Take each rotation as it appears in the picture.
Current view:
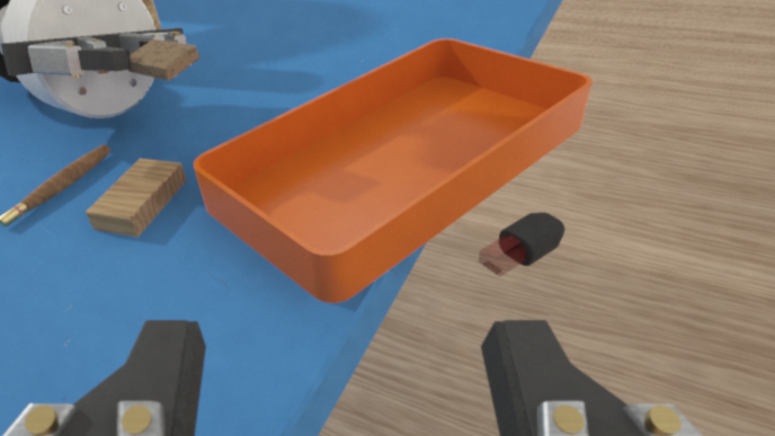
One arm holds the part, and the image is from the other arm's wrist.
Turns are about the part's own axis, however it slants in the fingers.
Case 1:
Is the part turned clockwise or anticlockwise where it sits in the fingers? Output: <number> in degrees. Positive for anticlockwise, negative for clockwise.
+24

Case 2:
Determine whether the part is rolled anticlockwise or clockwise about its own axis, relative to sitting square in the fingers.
Anticlockwise
